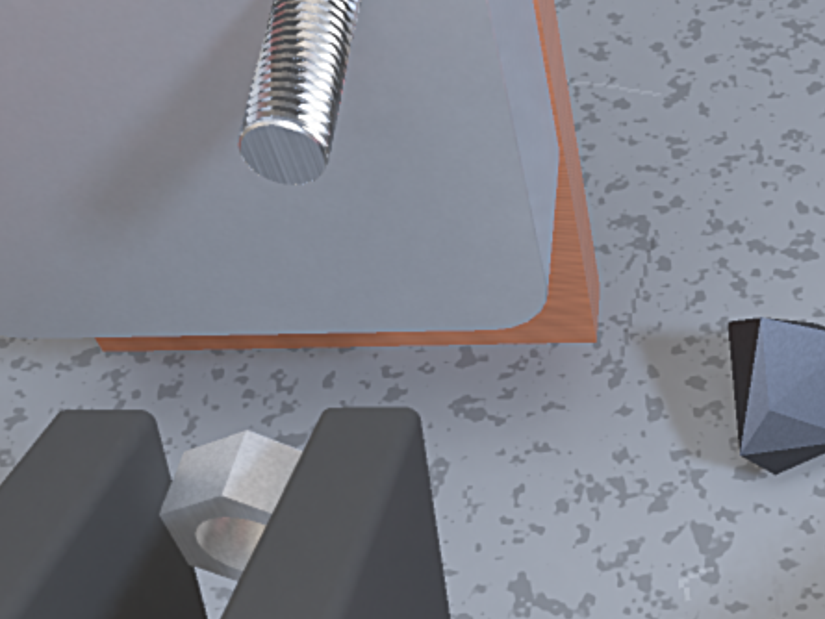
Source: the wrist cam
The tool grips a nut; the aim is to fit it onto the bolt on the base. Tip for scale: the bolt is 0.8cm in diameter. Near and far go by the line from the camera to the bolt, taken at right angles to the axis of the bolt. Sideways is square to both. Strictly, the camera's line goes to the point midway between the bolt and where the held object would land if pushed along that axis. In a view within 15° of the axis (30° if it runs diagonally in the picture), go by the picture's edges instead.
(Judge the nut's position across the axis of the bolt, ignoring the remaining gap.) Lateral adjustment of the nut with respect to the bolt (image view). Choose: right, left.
Left
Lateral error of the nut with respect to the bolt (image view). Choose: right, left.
Right
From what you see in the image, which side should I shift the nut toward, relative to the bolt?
The left
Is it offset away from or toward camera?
Away
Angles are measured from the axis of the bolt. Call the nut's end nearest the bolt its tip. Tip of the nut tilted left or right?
Right
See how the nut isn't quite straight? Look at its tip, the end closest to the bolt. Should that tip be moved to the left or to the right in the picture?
Left
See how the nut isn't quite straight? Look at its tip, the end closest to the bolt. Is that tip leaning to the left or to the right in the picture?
Right
